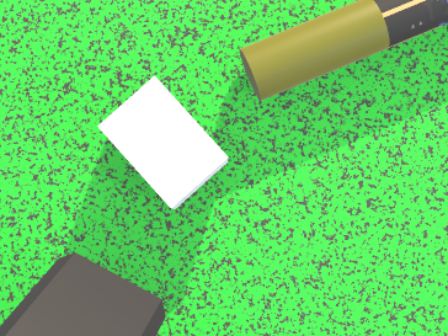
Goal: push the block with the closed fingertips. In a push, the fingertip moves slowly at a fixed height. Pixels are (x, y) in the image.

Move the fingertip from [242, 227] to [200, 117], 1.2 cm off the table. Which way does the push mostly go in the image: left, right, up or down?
up

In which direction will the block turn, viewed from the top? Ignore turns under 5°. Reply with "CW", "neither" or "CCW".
CCW
